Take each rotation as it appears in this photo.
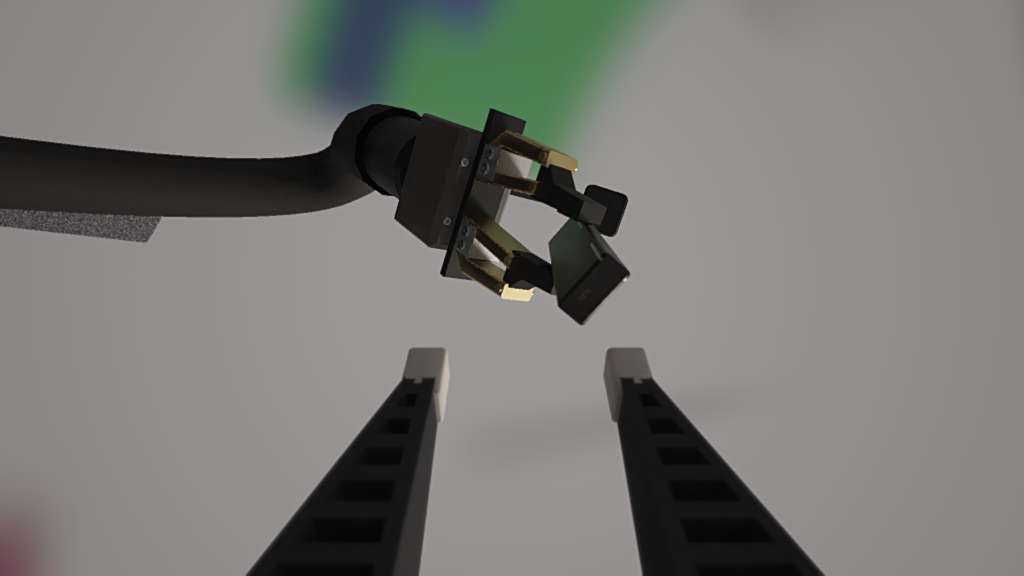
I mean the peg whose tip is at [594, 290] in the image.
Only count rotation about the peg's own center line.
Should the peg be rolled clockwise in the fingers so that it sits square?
no
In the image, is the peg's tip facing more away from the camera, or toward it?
toward
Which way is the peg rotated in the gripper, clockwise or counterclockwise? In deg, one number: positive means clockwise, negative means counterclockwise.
22.1
